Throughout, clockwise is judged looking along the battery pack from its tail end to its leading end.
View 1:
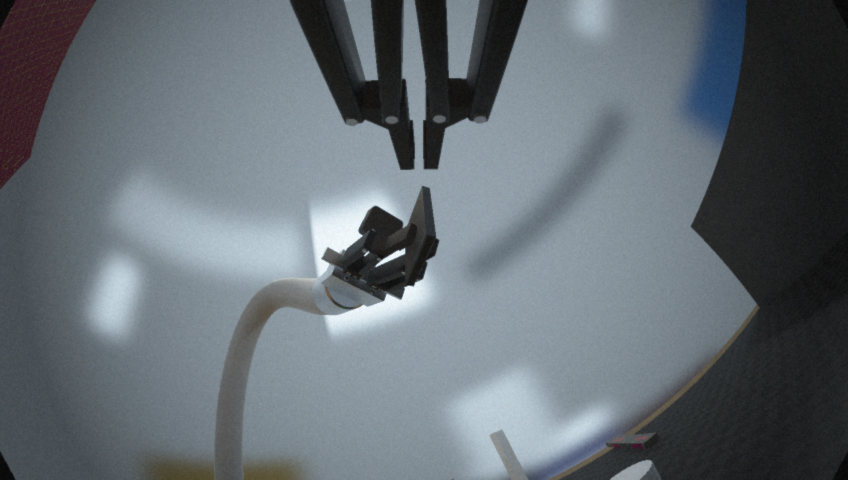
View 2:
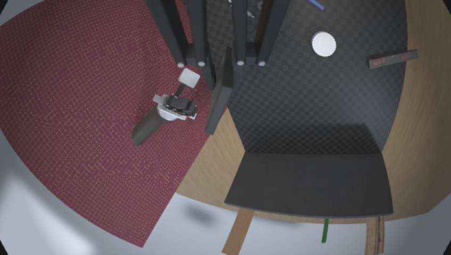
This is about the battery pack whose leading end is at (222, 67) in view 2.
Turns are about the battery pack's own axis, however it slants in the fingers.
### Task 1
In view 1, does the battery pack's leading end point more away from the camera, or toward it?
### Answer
Toward

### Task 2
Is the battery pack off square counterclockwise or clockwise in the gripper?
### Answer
Clockwise
